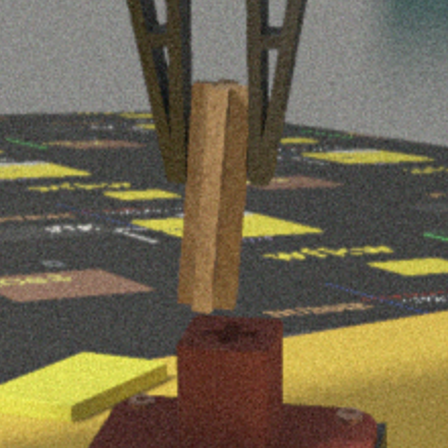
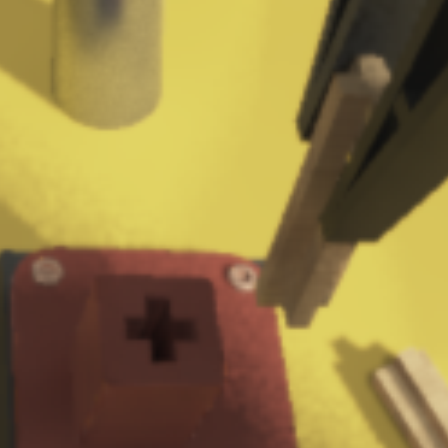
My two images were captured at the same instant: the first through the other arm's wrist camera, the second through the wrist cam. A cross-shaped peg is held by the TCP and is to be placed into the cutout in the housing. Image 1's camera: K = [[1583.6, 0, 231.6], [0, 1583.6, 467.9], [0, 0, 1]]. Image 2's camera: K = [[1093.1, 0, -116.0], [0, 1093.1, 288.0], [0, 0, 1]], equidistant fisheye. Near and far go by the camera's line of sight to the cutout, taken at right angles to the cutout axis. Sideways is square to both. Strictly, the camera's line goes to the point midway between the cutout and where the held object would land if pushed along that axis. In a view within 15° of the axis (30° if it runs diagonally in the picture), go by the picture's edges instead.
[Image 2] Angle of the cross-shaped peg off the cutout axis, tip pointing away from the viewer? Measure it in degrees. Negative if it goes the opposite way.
-2.8

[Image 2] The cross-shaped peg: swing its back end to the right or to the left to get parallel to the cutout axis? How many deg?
right, 5.1 degrees

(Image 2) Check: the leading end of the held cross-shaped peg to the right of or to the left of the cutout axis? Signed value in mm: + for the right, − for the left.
12.9

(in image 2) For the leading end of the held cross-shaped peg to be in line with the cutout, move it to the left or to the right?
left

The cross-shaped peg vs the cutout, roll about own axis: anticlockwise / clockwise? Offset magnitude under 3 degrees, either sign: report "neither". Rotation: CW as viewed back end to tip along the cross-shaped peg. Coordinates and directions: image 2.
neither

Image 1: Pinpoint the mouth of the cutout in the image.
(230,332)

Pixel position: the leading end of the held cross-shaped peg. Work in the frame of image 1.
(206,303)

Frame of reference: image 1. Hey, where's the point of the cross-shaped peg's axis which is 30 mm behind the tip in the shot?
(220,130)

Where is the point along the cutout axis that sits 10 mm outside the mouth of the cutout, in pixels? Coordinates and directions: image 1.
(229,280)

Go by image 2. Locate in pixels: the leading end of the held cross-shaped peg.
(290,297)

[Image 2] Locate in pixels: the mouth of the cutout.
(161,328)

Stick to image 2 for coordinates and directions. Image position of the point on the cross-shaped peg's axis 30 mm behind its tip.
(360,135)

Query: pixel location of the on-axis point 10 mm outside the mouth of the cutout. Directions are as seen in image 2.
(179,290)

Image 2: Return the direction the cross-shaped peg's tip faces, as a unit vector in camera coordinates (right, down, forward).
[0.03, 0.59, 0.81]

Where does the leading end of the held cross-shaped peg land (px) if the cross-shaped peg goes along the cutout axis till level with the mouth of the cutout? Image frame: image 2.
(264,337)

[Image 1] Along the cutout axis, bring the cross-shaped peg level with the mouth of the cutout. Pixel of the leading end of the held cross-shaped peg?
(208,362)

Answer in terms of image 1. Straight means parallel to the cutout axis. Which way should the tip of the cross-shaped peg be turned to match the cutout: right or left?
Right

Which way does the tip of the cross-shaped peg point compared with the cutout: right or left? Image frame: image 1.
Left

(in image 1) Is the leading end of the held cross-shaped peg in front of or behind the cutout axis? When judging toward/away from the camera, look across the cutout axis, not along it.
in front

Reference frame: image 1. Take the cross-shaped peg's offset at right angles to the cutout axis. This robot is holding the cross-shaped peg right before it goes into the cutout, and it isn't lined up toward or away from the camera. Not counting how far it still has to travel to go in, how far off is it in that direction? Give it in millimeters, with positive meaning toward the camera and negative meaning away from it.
+14.3 mm
